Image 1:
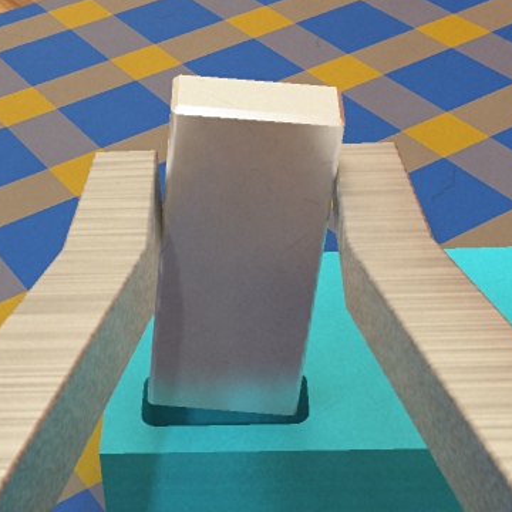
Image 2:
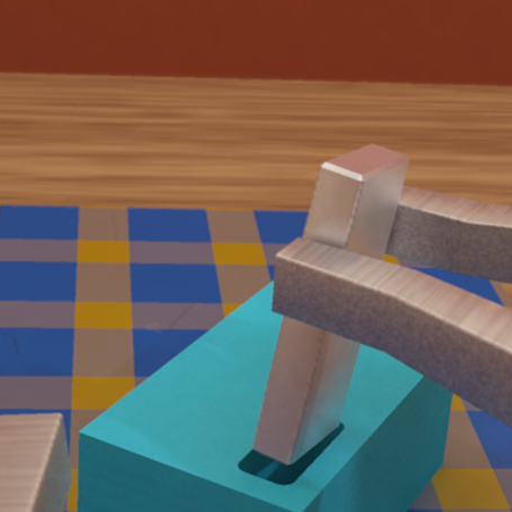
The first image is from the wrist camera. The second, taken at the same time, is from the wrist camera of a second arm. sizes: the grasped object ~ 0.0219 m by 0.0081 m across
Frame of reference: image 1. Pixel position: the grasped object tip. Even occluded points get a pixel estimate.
x=221, y=391
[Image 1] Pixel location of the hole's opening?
x=224, y=397
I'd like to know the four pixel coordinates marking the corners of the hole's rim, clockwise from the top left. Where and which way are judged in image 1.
x=144, y=373, x=306, y=370, x=310, y=423, x=140, y=426
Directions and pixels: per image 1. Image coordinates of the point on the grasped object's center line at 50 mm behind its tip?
x=254, y=122
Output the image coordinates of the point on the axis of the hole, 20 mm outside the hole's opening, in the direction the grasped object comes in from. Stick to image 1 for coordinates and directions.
x=218, y=290
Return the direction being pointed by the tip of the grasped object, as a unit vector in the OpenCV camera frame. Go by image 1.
[-0.06, 0.86, 0.50]
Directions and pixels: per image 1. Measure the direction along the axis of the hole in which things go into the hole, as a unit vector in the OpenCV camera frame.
[0.07, 0.91, 0.41]
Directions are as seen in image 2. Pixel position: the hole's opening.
x=292, y=445
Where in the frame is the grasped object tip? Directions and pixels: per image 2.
x=295, y=438
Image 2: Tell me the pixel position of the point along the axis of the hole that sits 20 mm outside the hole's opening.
x=301, y=348
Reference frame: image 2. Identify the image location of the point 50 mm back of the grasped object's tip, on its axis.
x=361, y=181
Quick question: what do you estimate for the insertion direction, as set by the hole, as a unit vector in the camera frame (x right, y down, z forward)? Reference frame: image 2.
[-0.07, 0.92, 0.39]
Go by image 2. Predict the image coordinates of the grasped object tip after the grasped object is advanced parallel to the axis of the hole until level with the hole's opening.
x=294, y=447
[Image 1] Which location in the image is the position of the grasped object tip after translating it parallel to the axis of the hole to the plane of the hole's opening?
x=222, y=401
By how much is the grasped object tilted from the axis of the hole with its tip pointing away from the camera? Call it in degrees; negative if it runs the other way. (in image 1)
+6
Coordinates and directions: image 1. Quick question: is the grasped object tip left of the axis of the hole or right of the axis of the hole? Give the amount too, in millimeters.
Left, 0.4 mm
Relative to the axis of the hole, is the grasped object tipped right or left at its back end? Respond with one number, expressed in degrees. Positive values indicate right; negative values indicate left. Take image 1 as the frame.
+8
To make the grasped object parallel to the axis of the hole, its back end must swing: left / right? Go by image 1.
Left
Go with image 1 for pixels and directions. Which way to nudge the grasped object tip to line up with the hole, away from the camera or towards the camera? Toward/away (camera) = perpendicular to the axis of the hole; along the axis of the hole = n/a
Away
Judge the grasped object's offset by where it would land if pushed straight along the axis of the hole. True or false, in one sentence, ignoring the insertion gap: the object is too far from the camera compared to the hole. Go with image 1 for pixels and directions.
False, it is not too far from the camera.
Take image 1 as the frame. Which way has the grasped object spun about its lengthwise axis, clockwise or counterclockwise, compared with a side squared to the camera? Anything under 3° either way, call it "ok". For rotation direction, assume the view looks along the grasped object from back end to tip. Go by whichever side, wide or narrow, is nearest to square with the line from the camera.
Counterclockwise
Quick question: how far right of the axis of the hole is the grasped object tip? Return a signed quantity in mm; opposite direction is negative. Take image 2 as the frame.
+0.4
